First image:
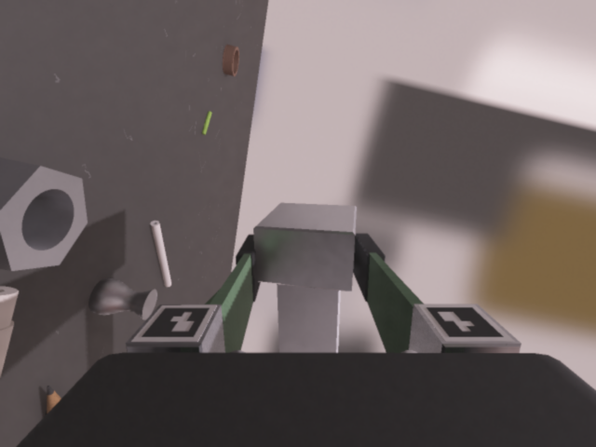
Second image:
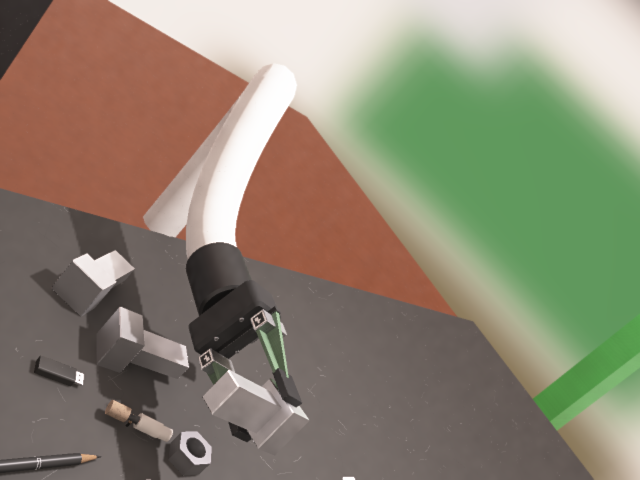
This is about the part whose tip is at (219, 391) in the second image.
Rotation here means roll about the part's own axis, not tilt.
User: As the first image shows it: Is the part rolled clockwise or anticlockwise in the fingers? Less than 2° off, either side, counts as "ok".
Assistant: clockwise
